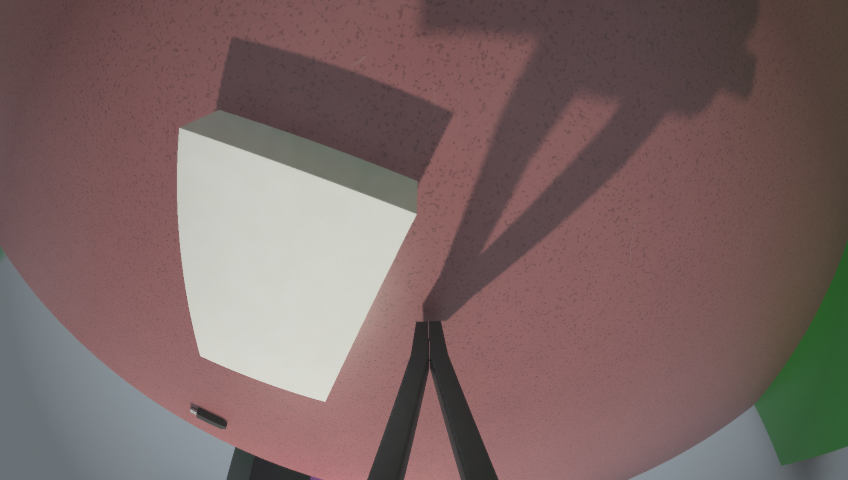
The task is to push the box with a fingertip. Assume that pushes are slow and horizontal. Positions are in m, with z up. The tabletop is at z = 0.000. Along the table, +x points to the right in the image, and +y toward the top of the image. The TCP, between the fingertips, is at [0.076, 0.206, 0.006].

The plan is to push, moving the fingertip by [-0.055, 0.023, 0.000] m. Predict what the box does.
It slides along with almost no turn.
